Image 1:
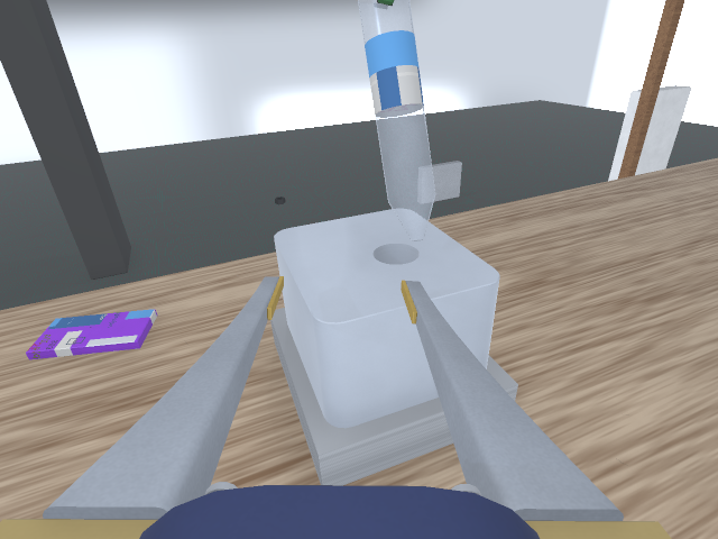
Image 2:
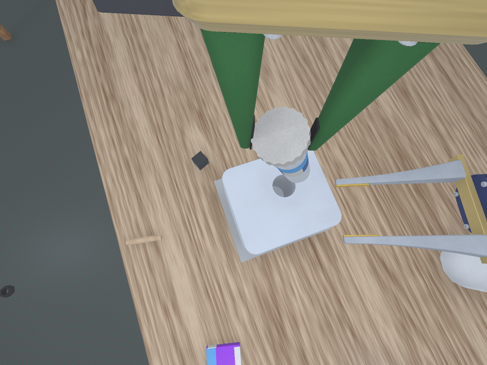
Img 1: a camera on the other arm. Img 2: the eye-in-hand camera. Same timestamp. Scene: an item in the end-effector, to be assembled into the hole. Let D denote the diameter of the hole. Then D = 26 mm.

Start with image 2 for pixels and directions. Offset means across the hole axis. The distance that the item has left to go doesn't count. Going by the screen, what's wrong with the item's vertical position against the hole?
It's high
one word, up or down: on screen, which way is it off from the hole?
up
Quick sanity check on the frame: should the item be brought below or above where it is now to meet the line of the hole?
Below
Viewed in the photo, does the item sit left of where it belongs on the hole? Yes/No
No
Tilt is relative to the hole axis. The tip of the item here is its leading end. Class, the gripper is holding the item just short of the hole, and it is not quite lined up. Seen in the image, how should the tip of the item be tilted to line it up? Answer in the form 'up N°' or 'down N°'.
down 6°
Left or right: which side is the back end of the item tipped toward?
Left
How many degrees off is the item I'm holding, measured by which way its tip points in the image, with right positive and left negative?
21°
